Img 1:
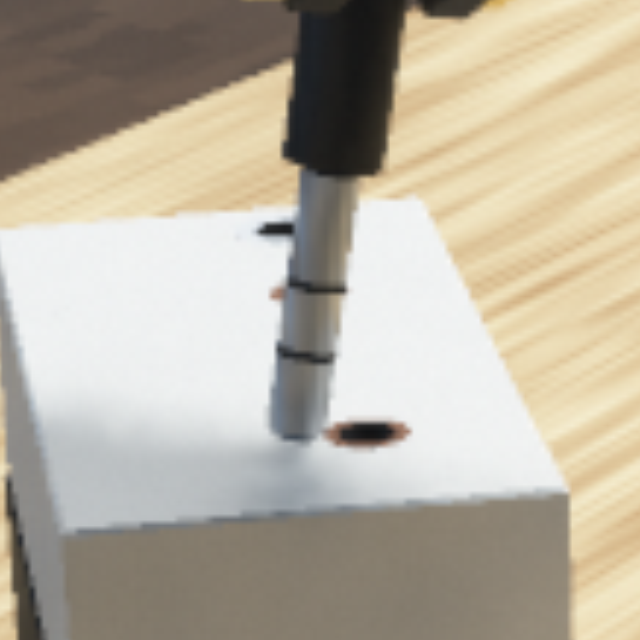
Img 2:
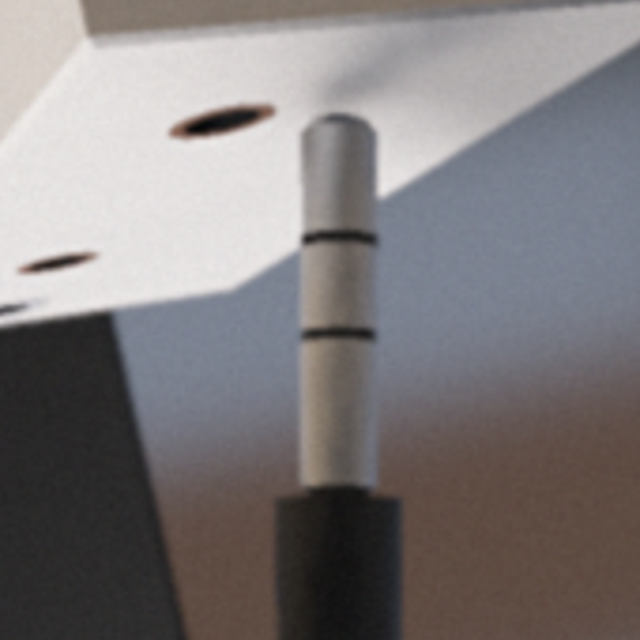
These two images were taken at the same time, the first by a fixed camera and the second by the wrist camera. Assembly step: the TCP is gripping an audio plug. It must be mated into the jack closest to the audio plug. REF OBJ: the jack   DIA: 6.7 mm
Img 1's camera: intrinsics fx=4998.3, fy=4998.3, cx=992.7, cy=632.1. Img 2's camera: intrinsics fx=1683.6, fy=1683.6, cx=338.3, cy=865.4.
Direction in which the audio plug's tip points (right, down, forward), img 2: [0.00, -0.98, -0.18]
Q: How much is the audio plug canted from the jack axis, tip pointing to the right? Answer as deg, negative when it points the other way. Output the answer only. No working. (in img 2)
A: 12
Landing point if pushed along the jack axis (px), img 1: (295, 453)
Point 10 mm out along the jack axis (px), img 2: (249, 247)
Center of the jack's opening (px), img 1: (367, 433)
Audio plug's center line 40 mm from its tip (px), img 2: (338, 616)
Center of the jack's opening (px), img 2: (222, 121)
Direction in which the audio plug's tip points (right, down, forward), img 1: [-0.17, 0.95, 0.26]
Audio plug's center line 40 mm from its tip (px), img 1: (345, 69)
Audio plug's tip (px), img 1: (294, 436)
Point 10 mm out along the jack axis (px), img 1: (362, 346)
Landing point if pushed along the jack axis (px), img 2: (333, 95)
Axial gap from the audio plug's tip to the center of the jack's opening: 2 mm
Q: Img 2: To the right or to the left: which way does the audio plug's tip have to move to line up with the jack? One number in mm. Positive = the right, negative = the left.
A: -9
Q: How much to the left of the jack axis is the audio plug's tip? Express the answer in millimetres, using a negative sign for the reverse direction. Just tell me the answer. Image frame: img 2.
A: -9
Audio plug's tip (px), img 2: (338, 120)
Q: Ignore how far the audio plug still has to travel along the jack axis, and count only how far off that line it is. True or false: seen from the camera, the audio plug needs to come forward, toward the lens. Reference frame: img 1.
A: False
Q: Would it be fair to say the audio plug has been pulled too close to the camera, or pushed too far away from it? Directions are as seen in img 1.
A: pulled
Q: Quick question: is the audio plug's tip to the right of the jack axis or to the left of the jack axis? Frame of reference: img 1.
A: Left
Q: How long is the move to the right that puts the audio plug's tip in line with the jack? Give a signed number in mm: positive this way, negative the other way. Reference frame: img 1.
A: 8
